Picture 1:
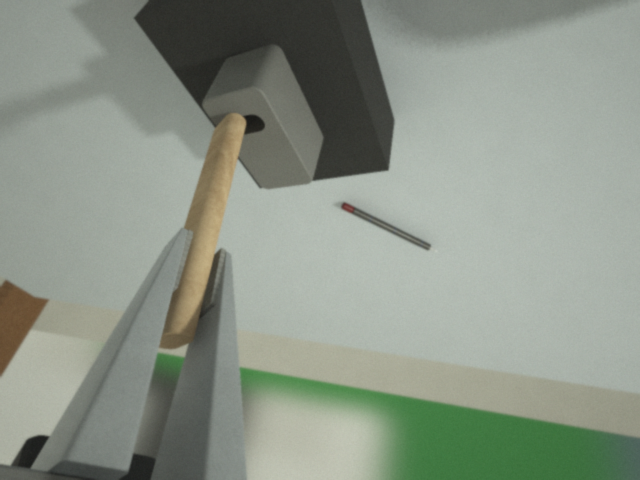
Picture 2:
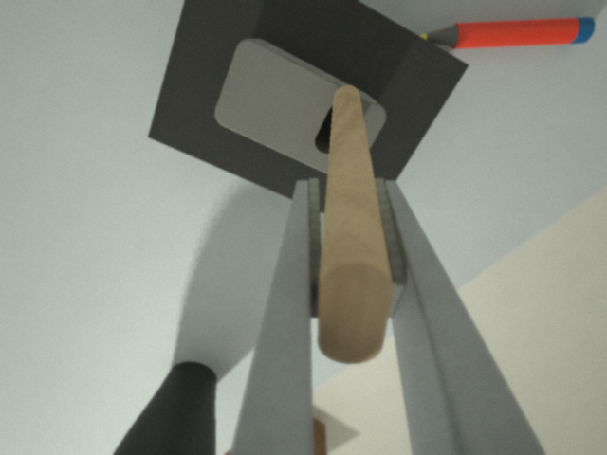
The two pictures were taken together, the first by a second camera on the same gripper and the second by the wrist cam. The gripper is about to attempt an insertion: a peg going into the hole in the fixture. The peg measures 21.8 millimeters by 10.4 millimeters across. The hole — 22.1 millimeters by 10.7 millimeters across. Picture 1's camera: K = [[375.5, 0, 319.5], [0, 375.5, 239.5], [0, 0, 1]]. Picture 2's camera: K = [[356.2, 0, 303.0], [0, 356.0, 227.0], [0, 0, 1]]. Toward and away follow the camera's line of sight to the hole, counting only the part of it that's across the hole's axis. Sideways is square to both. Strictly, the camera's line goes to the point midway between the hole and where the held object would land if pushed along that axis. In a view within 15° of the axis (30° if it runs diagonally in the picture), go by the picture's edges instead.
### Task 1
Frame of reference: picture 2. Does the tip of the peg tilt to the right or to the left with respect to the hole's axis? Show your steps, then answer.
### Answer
Tip at (345, 113)
50 mm back along its center line: (347, 160)
If it were straight, that would be at (364, 145)
The difference has a component of 15.5 px to the left
At about 3.45 px/mm, that's 15.5 / 3.45 = 4.5 mm
Its back end leans asin(4.5 / 50) = 5° that way, so its tip points to the right
Final answer: right
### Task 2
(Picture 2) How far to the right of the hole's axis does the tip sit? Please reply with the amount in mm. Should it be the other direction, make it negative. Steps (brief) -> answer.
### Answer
Tip at (345, 113), hole at (333, 129)
Gap along the axis ≈ 1.4 mm
Pushed straight in, it lands at (345, 112)
Its miss has a component of 11.4 px to the right
Scale that way ≈ 2.39 px/mm
Offset = 11.4 / 2.39 = 4.8 mm
Final answer: 4.8
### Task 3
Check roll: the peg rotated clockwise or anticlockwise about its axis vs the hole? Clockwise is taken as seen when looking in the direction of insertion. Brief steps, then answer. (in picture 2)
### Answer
Across its tip, its midline runs from (333, 112) to (358, 113)
Matched to the hole, that would run from (334, 107) to (357, 118)
So it's rolled about 25° anticlockwise
Final answer: anticlockwise
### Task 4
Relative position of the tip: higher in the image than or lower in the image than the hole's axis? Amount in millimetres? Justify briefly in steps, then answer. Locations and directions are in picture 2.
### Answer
Tip at (345, 113), hole at (333, 129)
Gap along the axis ≈ 1.4 mm
Pushed straight in, it lands at (345, 112)
Its miss has a component of 16.7 px toward the top of the picture
Scale that way ≈ 2.45 px/mm
Offset = 16.7 / 2.45 = 6.8 mm
Final answer: 6.8 mm higher
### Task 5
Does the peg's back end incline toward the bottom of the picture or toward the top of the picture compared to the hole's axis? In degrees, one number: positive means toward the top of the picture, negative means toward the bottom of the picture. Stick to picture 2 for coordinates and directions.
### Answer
-5
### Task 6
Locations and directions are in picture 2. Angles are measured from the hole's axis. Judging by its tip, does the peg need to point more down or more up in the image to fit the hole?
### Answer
down
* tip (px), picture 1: (229, 127)
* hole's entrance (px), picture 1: (245, 125)
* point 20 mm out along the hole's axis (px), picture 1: (233, 153)
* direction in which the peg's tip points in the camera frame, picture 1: [0.06, -0.84, 0.55]
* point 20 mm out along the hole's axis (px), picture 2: (337, 141)
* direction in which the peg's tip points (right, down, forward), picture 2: [0.09, -0.55, 0.83]
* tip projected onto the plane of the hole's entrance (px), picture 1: (230, 126)
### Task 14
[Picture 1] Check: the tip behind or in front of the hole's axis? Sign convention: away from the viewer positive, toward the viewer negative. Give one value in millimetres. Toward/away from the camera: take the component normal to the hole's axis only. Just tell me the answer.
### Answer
5.4
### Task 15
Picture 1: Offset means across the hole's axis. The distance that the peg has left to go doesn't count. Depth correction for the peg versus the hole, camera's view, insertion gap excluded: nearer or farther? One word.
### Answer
nearer
